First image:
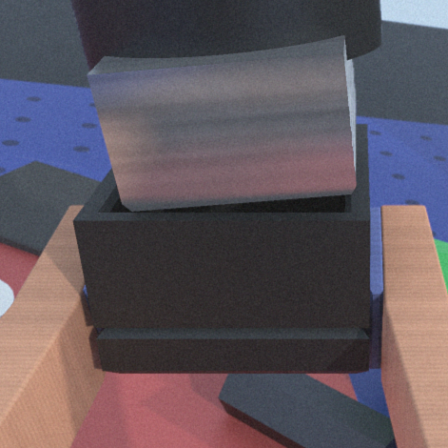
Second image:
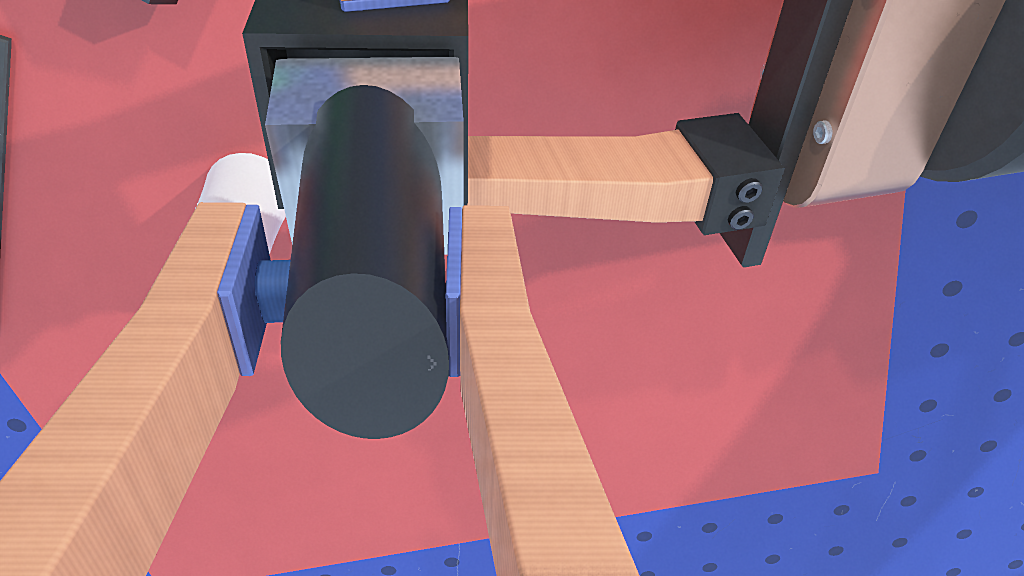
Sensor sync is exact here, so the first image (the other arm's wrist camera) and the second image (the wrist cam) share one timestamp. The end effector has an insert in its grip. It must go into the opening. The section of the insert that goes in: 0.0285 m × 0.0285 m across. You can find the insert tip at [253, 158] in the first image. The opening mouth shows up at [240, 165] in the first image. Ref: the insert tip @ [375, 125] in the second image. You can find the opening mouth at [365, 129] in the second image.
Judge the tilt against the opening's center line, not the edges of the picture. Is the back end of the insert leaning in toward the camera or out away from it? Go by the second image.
away
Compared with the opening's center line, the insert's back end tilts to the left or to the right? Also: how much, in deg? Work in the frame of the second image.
Right, 3°
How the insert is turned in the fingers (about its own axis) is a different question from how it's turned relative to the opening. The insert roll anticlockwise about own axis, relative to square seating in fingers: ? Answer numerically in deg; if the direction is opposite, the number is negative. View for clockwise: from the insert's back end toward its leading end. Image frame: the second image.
0
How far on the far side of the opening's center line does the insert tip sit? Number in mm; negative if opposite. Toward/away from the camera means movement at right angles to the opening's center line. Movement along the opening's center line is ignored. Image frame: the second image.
-2.5
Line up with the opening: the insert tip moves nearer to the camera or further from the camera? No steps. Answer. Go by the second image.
Further
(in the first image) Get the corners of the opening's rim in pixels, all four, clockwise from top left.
[158, 130], [347, 130], [344, 209], [106, 209]
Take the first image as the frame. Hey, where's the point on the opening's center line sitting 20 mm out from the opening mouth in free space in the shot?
[229, 18]
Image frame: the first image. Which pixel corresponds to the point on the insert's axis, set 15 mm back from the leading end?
[235, 48]
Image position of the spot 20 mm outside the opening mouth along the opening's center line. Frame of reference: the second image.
[355, 201]
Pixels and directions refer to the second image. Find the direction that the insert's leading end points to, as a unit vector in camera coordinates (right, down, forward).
[-0.08, -0.76, 0.64]
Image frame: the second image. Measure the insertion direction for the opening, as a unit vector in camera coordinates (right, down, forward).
[-0.04, -0.71, 0.71]
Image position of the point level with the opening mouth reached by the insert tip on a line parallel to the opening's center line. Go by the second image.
[376, 119]
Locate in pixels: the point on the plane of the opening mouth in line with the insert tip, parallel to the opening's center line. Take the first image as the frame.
[254, 171]
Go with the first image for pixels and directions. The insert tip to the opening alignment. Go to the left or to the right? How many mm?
Left, 1.8 mm
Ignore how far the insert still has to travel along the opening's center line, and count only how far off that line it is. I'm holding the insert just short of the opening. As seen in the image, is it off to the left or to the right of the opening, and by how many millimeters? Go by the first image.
To the right, 1.8 mm
